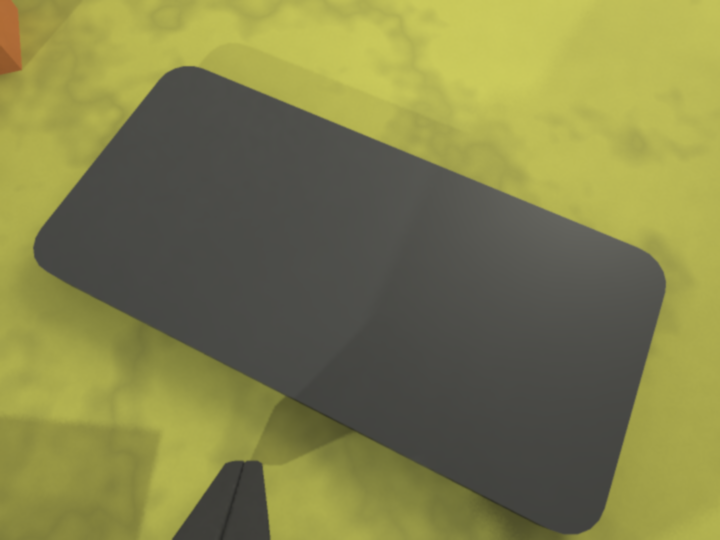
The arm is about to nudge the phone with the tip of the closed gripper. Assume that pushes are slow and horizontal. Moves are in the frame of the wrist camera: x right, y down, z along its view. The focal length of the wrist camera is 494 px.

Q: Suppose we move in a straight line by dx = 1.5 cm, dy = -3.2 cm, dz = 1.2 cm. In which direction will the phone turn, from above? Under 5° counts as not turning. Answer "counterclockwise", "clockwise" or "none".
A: none
